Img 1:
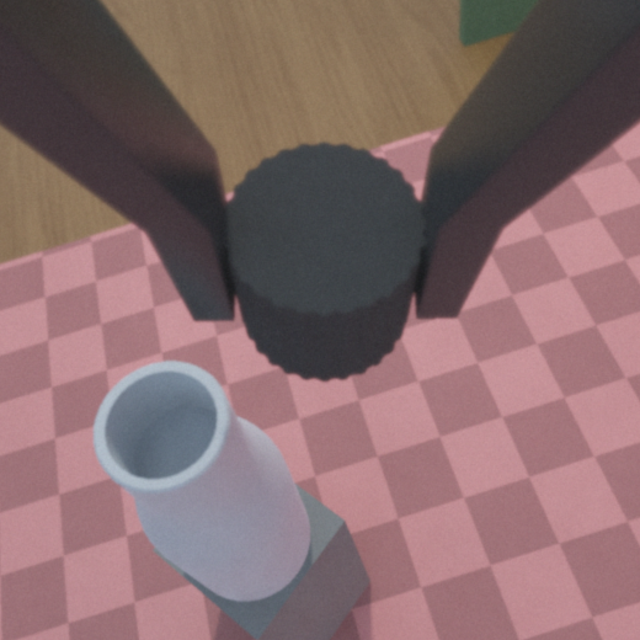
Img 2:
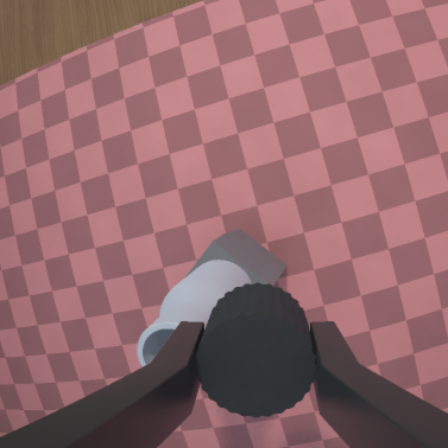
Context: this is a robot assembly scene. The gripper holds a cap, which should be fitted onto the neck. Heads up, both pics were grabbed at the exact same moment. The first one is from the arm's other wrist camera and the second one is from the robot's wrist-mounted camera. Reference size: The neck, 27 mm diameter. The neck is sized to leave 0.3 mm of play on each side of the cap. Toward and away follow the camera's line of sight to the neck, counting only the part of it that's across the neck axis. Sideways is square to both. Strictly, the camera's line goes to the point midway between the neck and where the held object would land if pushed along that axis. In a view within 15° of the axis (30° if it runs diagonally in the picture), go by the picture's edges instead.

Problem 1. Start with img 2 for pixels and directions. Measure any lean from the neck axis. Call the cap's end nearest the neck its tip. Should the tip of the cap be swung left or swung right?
It should be swung right.
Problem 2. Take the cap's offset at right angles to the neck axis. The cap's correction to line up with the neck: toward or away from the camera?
Away
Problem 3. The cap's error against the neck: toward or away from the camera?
Toward
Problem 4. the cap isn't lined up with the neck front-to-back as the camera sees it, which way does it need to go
back, away from the camera
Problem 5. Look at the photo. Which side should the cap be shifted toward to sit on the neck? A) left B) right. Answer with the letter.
A
